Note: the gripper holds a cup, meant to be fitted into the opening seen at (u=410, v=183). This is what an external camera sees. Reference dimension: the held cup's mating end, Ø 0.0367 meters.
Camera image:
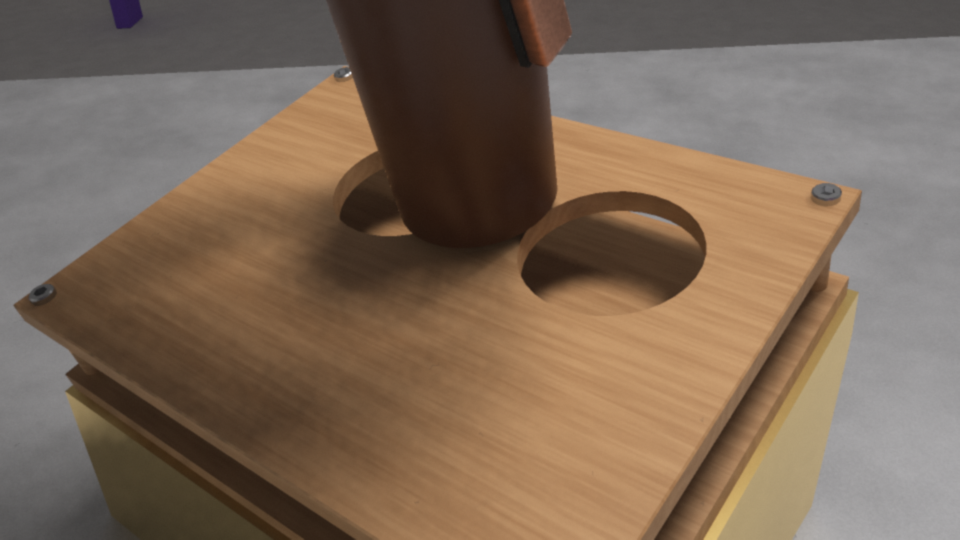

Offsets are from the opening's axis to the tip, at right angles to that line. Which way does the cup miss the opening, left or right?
right
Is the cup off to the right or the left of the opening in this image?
The right
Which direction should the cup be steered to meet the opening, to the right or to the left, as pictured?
It should be steered to the left.
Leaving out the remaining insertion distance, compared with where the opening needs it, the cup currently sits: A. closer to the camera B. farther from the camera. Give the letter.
A
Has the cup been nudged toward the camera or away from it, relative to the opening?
Toward it
